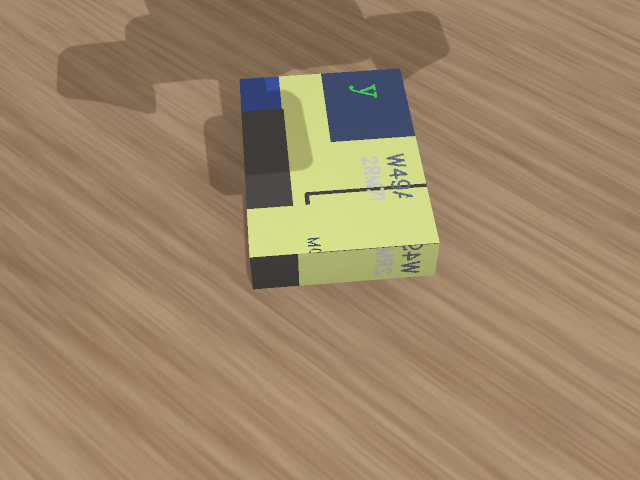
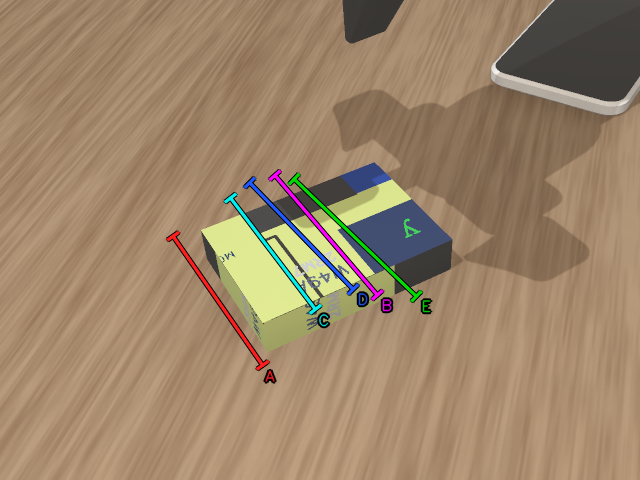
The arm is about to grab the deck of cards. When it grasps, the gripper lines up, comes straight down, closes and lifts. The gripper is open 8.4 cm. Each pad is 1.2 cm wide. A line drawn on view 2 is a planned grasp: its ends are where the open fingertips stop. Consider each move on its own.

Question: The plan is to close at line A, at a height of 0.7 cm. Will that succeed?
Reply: No.

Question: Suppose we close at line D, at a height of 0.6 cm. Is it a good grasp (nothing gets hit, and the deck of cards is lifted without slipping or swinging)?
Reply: No

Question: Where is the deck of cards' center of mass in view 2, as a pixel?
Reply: (325, 249)
